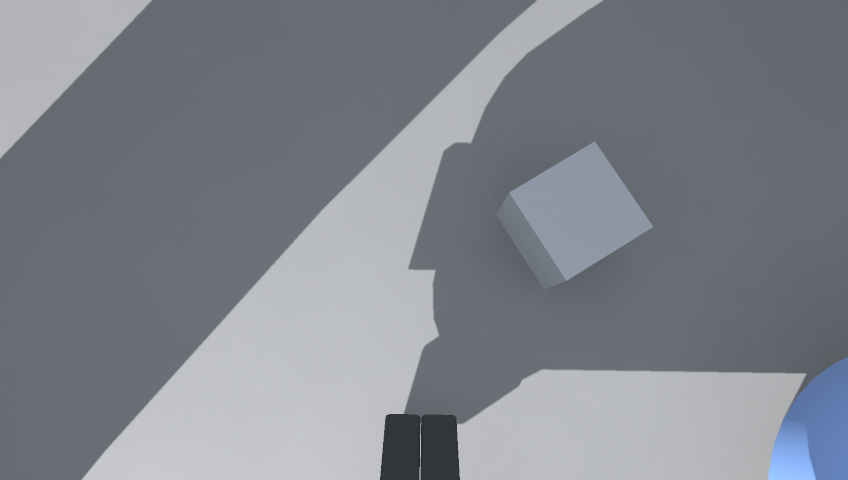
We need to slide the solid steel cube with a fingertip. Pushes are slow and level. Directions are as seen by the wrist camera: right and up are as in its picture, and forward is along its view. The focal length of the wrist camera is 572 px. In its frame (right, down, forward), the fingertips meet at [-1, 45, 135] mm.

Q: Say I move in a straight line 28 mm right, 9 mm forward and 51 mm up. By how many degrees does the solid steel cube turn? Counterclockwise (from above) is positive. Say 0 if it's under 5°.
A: -20
